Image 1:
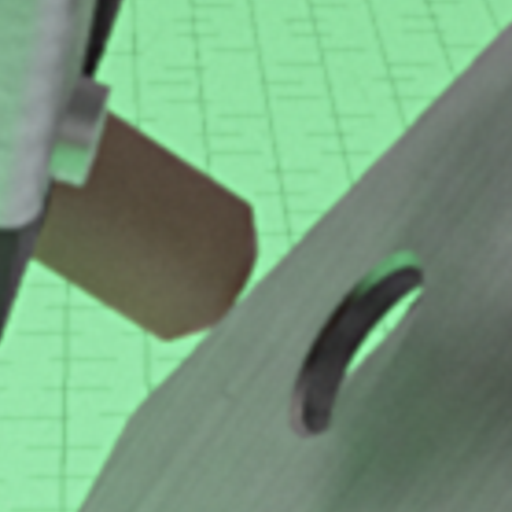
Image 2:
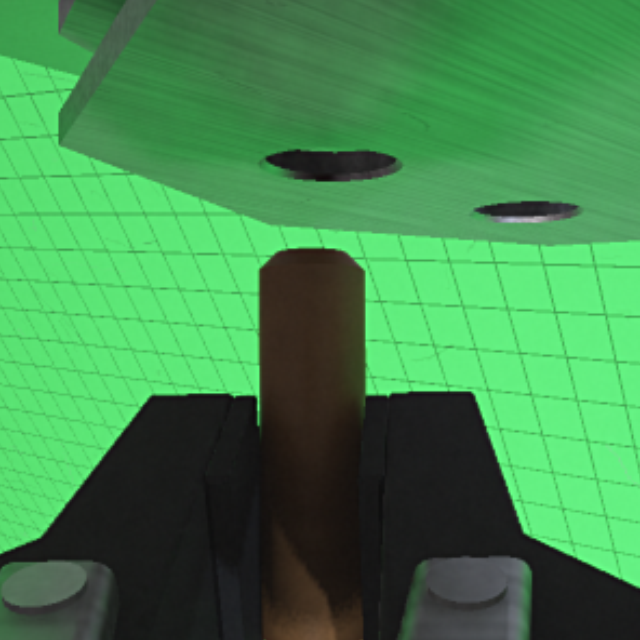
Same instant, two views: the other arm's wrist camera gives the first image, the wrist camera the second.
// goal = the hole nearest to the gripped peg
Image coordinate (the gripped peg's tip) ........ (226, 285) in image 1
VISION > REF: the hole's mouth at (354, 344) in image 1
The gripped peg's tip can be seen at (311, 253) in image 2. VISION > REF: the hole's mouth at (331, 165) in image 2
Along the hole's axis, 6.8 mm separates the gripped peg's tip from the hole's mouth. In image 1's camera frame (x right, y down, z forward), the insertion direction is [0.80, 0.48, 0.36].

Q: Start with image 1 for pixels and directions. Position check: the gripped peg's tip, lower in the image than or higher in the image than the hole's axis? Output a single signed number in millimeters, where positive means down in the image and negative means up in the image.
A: 1
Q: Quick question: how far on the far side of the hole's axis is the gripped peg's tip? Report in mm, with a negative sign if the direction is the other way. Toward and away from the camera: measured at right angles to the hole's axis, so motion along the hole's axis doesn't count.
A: 5
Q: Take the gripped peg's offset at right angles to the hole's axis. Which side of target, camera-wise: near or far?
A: Far.
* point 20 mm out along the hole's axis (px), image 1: (68, 157)
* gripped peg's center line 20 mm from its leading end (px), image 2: (314, 478)
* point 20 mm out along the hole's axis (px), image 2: (333, 401)
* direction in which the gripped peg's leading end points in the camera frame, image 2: [-0.01, -1.00, 0.02]
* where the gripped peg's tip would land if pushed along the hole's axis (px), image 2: (310, 177)
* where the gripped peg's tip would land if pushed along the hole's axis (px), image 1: (319, 346)
